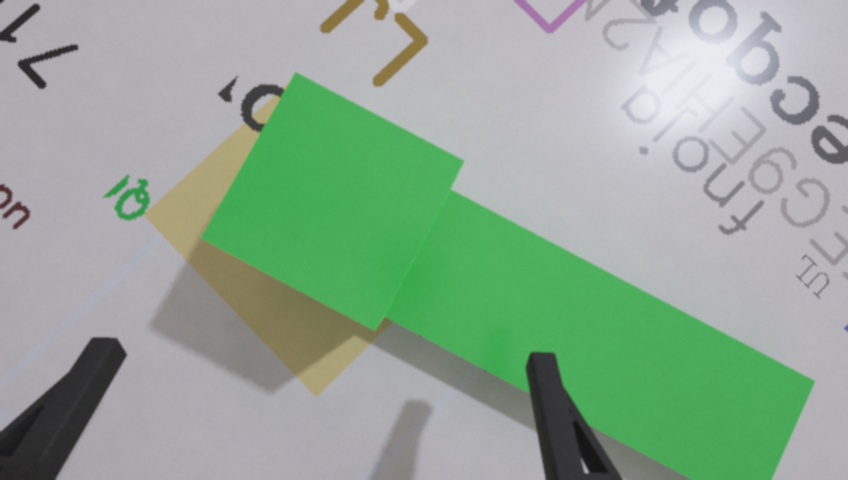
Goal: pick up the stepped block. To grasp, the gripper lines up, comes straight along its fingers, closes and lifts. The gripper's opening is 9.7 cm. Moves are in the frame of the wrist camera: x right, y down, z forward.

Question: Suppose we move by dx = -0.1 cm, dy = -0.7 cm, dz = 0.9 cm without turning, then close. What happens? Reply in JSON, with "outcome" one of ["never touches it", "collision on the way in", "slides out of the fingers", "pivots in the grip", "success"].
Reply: {"outcome": "slides out of the fingers"}

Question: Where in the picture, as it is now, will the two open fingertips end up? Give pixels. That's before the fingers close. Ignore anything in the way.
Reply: (139, 312) and (514, 325)

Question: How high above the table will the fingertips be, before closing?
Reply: 3.3 cm

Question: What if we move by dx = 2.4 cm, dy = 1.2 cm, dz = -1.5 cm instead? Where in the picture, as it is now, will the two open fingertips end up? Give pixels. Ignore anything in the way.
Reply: (193, 419) and (655, 433)

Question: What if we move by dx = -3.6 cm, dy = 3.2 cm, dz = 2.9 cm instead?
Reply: (65, 430) and (389, 440)
